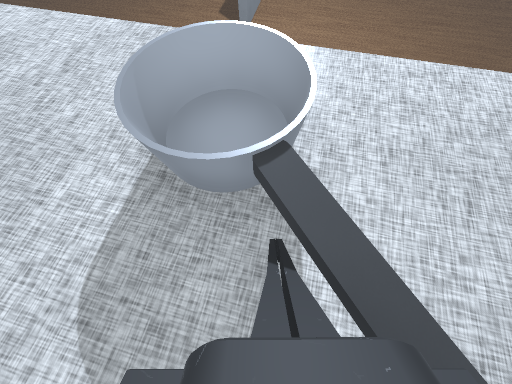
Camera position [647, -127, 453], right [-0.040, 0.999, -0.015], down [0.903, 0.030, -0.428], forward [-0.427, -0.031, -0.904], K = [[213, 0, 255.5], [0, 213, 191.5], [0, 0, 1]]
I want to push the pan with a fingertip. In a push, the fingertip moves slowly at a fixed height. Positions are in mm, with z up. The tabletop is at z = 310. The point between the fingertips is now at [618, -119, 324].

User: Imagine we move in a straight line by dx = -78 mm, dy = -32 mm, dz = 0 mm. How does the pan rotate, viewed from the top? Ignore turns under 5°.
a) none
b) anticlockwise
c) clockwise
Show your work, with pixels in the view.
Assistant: The push goes from [275, 241] to [233, 137].
In the view, it goes mostly up.
The center of mass is at [230, 124]. Projected to the push's height, it's at [231, 131].
The push's line passes through the center of mass.
Pushing up, through the center of mass, slides it with almost no turn.
Answer: a
